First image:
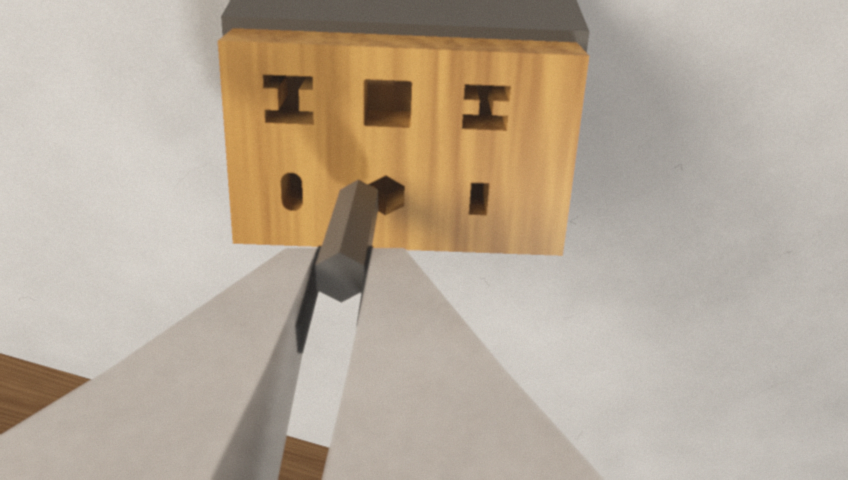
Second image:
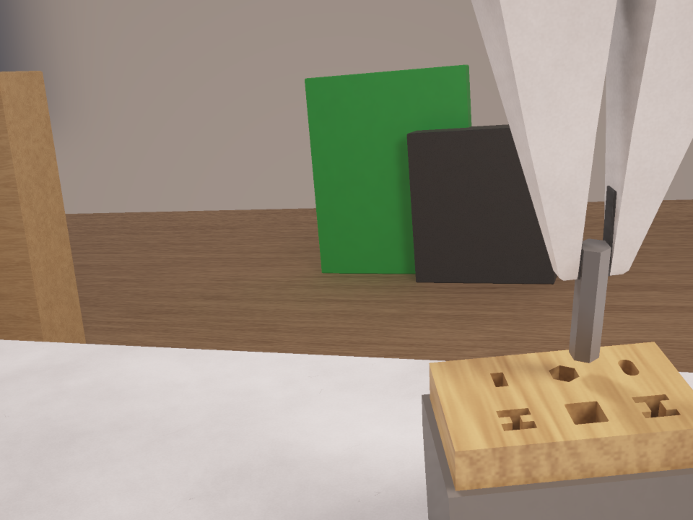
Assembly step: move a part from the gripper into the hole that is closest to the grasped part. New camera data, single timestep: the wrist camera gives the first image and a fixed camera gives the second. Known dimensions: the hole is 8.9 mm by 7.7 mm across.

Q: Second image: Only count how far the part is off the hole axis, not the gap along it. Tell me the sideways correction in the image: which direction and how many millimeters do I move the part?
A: Left, 5.1 mm
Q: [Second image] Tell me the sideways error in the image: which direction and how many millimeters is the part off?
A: Right, 5.1 mm
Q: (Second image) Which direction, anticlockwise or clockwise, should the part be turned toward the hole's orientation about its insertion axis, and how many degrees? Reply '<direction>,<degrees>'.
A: clockwise,2
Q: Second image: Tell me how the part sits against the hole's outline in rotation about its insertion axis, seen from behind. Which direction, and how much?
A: Counterclockwise, 2 degrees
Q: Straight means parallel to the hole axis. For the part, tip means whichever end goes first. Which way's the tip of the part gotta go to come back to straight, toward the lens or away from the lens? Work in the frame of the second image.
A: Toward
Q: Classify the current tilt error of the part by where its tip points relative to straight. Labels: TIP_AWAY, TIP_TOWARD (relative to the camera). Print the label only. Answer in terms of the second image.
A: TIP_AWAY
